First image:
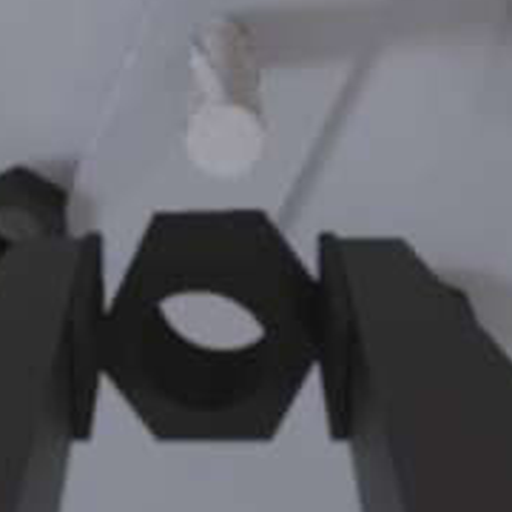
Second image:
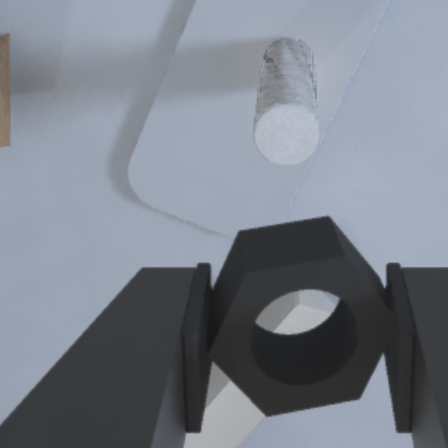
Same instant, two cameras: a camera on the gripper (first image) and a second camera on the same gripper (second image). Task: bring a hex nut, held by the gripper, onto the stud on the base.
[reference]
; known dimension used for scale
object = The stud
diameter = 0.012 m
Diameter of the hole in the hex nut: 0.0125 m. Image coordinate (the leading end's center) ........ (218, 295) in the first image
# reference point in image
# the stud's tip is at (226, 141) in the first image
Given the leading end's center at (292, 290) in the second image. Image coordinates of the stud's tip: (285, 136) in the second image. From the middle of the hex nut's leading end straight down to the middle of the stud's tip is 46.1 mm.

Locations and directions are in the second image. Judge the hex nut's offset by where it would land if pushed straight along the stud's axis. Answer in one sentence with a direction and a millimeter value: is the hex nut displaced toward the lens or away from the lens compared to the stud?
It is displaced 3 mm away from the lens.

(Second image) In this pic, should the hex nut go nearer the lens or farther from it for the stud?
Nearer

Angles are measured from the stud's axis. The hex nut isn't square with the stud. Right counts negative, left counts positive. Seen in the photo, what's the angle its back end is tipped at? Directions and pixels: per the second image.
-8°

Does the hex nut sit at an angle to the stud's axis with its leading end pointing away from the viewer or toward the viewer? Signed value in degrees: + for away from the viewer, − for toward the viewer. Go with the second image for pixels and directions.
0

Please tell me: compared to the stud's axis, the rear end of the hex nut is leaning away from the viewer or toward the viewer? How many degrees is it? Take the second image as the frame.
0°
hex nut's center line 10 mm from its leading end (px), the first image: (203, 351)
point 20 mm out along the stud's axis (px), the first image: (228, 203)
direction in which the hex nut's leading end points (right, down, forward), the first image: [0.15, -0.26, 0.95]
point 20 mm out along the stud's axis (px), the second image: (283, 183)
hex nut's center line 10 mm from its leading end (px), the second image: (304, 337)
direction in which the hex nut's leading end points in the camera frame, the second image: [-0.15, -0.29, 0.94]
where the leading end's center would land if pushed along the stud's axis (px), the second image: (294, 149)
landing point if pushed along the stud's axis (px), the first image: (215, 125)
